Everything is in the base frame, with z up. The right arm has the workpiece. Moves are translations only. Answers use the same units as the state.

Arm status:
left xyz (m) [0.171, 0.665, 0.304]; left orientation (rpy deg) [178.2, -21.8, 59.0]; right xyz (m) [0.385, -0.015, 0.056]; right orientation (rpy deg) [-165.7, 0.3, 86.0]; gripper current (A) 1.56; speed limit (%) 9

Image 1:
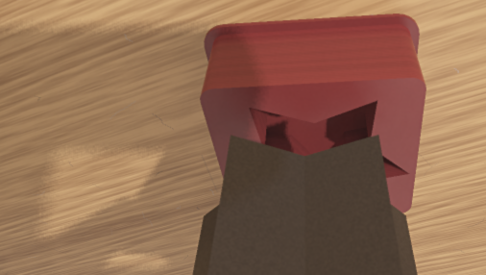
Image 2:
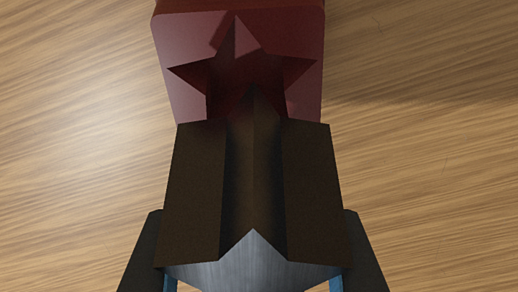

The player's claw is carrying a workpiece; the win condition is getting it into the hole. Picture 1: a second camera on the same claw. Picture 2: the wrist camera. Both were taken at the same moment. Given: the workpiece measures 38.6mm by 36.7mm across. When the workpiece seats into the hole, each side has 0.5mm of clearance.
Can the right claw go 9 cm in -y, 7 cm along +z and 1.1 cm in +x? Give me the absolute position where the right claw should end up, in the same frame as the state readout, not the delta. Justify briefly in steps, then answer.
Now at [0.385, -0.015, 0.056]
Move by [0.011, -0.090, 0.070]
x: 0.385 + 0.011 = 0.396
y: -0.015 - 0.090 = -0.105
z: 0.056 + 0.070 = 0.126
Final answer: [0.396, -0.105, 0.126]

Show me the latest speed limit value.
9%
